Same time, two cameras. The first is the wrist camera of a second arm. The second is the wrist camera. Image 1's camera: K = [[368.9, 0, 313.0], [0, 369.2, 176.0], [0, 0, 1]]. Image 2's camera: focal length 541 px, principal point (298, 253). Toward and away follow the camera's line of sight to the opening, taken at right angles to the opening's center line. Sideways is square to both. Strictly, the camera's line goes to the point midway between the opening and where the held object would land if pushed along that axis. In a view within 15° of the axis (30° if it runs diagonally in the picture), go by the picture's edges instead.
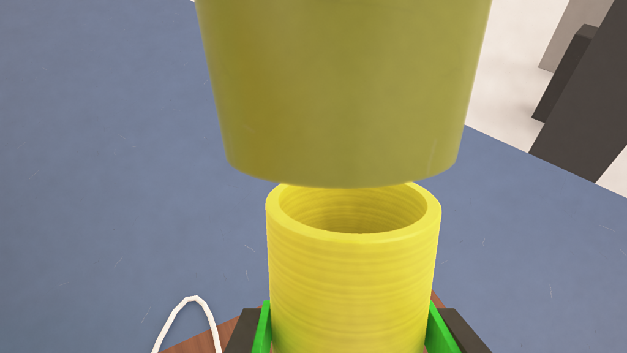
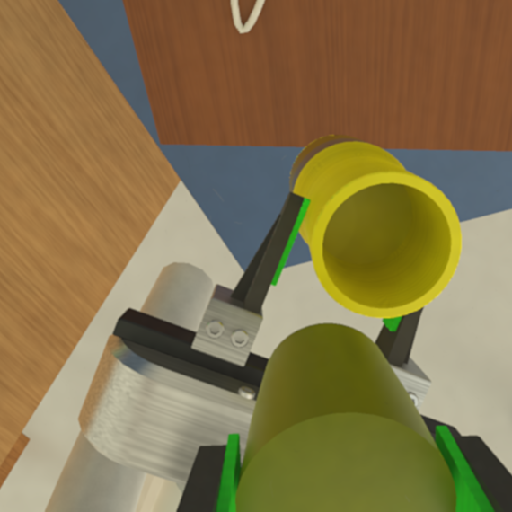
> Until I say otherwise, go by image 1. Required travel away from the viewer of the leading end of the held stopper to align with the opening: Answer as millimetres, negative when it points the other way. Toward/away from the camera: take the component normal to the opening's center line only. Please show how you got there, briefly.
Image 1: leading end at (338, 147), opening at (351, 198)
Image 2: leading end at (326, 380), opening at (386, 247)
Let g be the gap along the axis, d the offset away from image 1's camera, and s the offset to the right in image 1
s ≈ -2.4 mm
In image 1 it looks 6.6 mm out along the axis: 0.92 g + 0.4 d + 0.01 s = 6.6
In image 2 it looks -30.3 mm across the axis (right is positive): 0.92 d + 0.39 s = -30.3
Solving: g = 21.1 mm, d = -31.9 mm
Answer: +31.9

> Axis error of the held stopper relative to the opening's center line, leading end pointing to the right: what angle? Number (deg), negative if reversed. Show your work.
Leading end at (338, 147)
10 mm back along its center line: (339, 68)
If it were straight, that would be at (340, 68)
The difference has a component of 1.4 px to the left
At about 8.14 px/mm, that's 1.4 / 8.14 = 0.2 mm
Its back end leans asin(0.2 / 10) = 1° that way, so its leading end points to the right
Answer: +1

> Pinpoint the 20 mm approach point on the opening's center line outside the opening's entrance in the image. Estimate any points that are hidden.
(354, 111)

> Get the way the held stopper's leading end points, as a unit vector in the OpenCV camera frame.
[0.02, 0.94, 0.34]

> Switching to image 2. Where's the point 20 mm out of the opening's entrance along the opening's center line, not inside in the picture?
(404, 269)

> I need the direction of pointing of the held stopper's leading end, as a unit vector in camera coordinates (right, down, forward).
[-0.02, -0.25, 0.97]

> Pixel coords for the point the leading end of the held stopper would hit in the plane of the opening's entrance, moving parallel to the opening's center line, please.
(320, 343)

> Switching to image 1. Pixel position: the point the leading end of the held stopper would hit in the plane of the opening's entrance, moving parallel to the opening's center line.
(335, 280)
